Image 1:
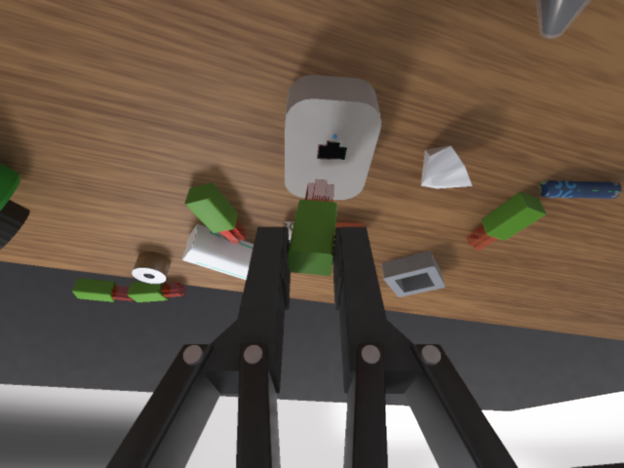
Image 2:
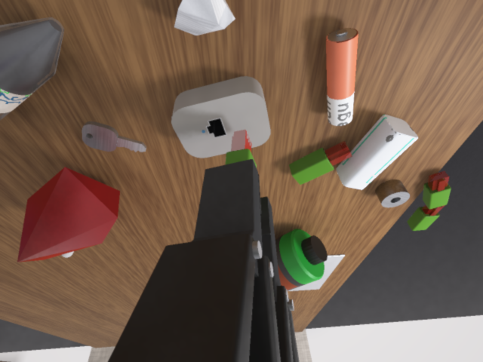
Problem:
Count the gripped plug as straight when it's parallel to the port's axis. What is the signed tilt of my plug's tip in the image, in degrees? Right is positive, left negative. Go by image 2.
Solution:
6°
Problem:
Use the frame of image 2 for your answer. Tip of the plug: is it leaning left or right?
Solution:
Right.
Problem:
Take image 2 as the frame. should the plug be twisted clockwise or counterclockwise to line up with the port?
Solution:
clockwise
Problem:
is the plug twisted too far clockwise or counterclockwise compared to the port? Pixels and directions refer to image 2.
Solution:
counterclockwise
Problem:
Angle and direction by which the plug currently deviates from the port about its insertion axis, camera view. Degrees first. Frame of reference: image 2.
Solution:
4° counterclockwise
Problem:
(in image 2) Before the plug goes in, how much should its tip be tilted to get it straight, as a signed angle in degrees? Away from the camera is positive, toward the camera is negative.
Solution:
+8°
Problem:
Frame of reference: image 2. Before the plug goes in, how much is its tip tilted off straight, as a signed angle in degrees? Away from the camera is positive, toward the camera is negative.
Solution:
-8°
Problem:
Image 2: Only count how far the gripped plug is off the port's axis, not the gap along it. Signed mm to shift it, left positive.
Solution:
14 mm
